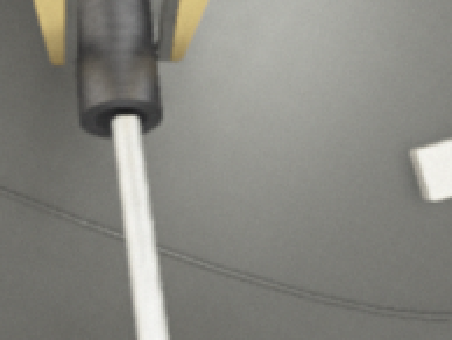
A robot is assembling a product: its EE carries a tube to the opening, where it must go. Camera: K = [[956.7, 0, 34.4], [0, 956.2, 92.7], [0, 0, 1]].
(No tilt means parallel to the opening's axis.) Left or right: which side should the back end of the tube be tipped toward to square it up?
Left
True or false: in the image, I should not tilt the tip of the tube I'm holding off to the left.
True
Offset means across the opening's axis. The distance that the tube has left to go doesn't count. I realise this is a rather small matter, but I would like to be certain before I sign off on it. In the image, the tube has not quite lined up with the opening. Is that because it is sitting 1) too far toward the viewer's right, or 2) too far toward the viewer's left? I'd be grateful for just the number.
1
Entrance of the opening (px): [121, 119]
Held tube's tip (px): [125, 122]
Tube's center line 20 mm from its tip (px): [139, 229]
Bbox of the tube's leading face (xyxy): [111, 115, 139, 128]
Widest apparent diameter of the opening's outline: 54 px
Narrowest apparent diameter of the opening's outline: 25 px
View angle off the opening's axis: 62°
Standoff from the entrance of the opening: 1.5 mm
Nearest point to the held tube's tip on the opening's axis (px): [121, 127]
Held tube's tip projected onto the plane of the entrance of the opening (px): [125, 114]
